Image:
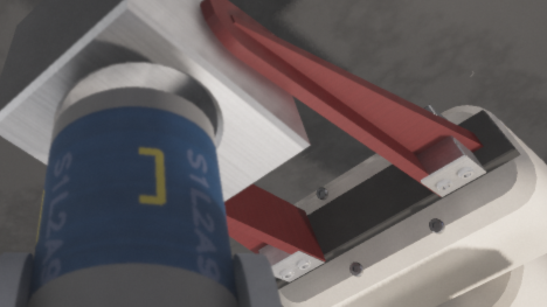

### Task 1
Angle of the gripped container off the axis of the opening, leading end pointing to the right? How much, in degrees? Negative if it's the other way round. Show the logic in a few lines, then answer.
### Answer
Leading end at (132, 135)
30 mm back along its center line: (133, 274)
If it were straight, that would be at (132, 262)
The difference has a component of 0.1 px to the right
At about 5.7 px/mm, that's 0.1 / 5.7 = 0.0 mm
Its tail end leans asin(0.0 / 30) = 0° that way
Answer: 0
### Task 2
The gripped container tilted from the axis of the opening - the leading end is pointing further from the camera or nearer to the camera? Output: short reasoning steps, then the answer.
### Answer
Leading end at (132, 135)
30 mm back along its center line: (133, 274)
If it were straight, that would be at (132, 262)
The difference has a component of 13.7 px further from the camera
At about 3.54 px/mm, that's 13.7 / 3.54 = 3.9 mm
Its tail end leans asin(3.9 / 30) = 7° that way, so its leading end points nearer to the camera
Answer: Nearer
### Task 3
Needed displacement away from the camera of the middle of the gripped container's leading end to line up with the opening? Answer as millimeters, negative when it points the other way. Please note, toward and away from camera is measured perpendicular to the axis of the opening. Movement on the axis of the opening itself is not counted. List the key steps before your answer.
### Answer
Leading end at (132, 135), opening at (138, 130)
Gap along the axis ≈ 6.6 mm
Pushed straight in, it lands at (132, 114)
Its miss has a component of 16.0 px nearer to the camera
Scale that way ≈ 3.2 px/mm
Offset = 16.0 / 3.2 = 5.0 mm
Answer: 5.0
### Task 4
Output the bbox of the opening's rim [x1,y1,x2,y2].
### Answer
[58, 67, 218, 185]
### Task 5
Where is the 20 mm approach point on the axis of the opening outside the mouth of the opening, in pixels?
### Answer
(139, 201)
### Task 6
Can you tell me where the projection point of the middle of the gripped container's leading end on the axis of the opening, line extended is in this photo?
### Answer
(138, 151)
